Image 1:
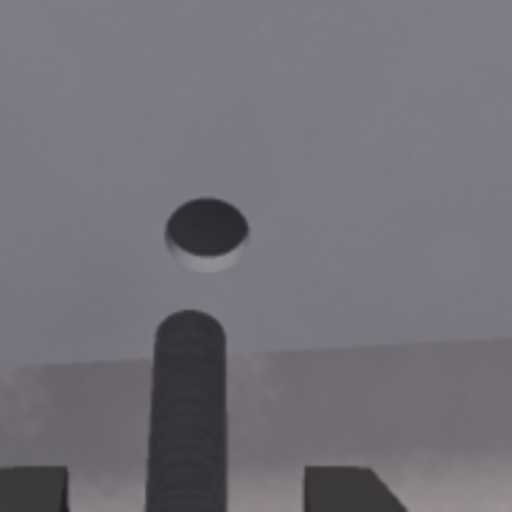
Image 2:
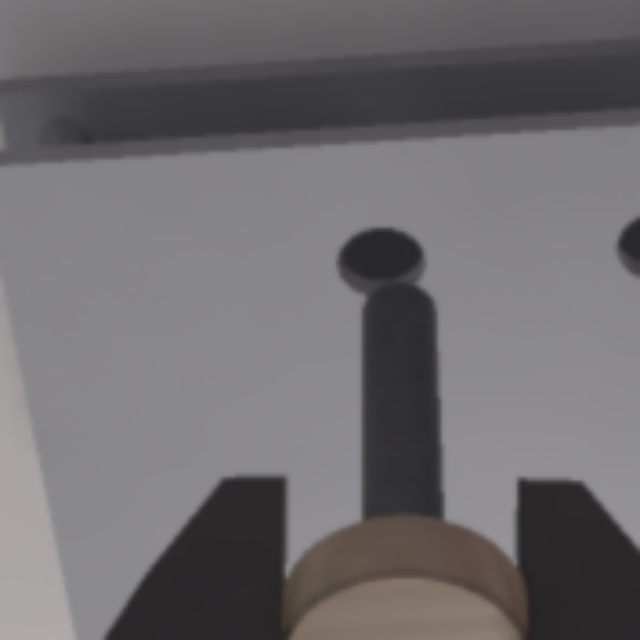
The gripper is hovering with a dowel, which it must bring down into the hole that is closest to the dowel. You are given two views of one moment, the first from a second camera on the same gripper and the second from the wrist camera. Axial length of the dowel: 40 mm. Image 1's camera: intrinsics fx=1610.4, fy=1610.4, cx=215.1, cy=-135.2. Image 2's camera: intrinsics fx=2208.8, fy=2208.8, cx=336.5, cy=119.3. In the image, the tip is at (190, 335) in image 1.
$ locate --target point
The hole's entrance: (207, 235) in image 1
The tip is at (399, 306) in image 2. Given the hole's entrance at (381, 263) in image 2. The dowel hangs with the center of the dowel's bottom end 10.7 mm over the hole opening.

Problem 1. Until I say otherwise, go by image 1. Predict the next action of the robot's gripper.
Shift the dowel 0.1 cm right and 0.4 cm towards the camera. Then slide it straight in.

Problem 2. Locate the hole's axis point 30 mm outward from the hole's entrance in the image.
(199, 445)

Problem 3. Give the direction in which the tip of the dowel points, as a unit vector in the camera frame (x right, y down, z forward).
[0.00, -0.33, 0.94]

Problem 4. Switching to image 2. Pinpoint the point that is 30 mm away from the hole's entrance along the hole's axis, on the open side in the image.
(388, 494)

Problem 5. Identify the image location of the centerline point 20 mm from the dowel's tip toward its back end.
(402, 466)

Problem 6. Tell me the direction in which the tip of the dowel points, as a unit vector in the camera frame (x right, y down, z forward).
[0.01, -0.56, 0.83]

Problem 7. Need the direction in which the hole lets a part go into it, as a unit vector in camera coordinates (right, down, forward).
[0.00, -0.56, 0.83]

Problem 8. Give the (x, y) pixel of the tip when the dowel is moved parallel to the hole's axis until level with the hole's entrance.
(396, 231)

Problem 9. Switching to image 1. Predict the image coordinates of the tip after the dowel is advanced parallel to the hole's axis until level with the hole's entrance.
(193, 268)
